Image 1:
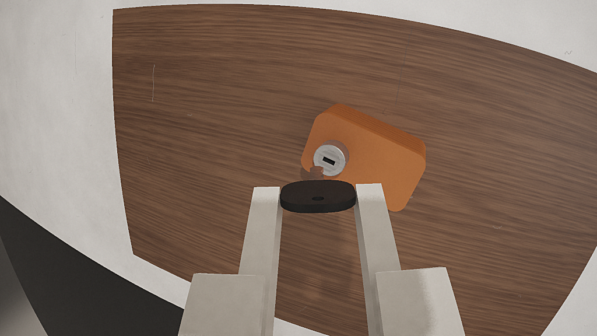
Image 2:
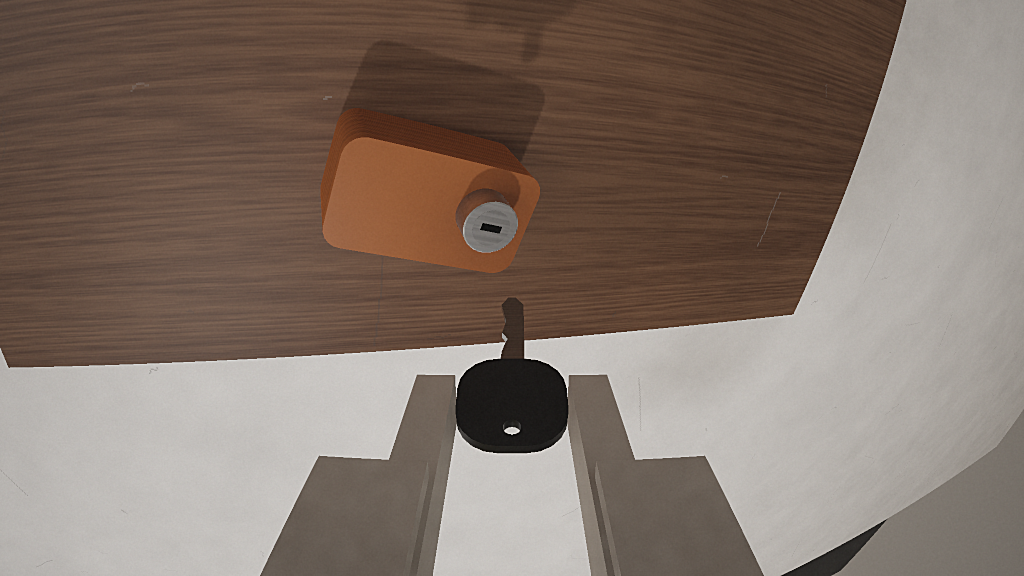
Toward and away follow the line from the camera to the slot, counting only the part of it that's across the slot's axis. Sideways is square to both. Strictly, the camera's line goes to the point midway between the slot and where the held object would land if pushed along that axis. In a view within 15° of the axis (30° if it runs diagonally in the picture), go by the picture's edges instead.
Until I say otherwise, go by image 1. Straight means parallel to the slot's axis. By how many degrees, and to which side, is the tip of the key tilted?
18° to the left

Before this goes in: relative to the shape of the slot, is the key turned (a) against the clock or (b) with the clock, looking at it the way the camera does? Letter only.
a

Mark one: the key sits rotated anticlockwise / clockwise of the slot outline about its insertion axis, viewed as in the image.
anticlockwise

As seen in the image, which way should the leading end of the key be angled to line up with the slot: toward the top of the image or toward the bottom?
top

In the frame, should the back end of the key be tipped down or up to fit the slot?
down

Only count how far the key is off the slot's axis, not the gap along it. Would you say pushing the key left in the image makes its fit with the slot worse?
No

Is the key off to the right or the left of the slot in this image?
The right

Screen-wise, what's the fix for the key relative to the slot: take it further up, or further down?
Take it further down on the screen.

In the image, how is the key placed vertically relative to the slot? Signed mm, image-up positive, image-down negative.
+6.8 mm
